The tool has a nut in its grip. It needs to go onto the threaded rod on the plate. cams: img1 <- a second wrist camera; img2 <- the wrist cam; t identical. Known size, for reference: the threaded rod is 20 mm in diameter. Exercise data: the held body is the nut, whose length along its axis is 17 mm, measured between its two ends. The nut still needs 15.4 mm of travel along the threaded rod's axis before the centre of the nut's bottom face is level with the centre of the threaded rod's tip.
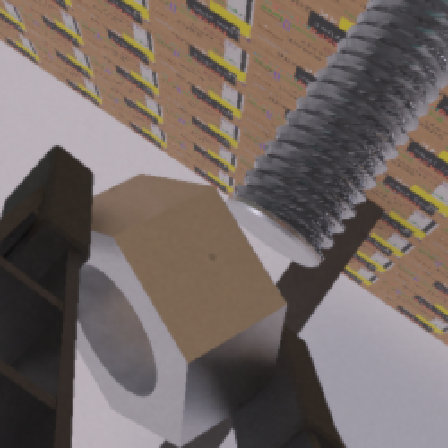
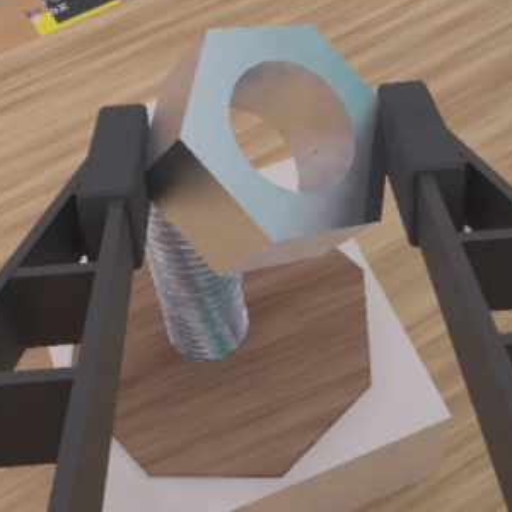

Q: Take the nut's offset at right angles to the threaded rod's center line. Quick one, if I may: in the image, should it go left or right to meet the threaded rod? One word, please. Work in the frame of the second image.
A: left
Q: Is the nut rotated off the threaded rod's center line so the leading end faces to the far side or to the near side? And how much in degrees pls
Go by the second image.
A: Far side, 17°
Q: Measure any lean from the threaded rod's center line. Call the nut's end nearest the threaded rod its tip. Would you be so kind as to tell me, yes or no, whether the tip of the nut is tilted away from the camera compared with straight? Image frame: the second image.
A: Yes
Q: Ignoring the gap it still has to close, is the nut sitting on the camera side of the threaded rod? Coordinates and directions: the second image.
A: Yes
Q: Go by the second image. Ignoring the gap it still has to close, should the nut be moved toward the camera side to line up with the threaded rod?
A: No
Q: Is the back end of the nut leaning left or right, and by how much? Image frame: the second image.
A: Right, 28°
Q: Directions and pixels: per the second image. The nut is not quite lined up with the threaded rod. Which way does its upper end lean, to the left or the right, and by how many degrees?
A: To the right, 28°
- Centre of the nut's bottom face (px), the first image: (206, 279)
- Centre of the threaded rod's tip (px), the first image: (269, 235)
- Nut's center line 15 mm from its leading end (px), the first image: (123, 324)
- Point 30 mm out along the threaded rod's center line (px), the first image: (167, 378)
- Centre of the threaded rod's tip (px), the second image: (170, 133)
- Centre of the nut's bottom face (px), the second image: (241, 168)
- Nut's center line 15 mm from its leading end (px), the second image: (287, 130)
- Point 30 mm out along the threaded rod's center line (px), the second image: (148, 18)
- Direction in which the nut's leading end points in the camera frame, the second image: [-0.44, 0.43, 0.79]
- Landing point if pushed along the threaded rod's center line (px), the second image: (246, 221)
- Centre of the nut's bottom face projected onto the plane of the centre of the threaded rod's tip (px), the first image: (265, 195)
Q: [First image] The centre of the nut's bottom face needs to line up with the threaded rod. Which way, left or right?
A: Right
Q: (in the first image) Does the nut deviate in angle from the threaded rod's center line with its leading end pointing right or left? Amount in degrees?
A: Right, 22°
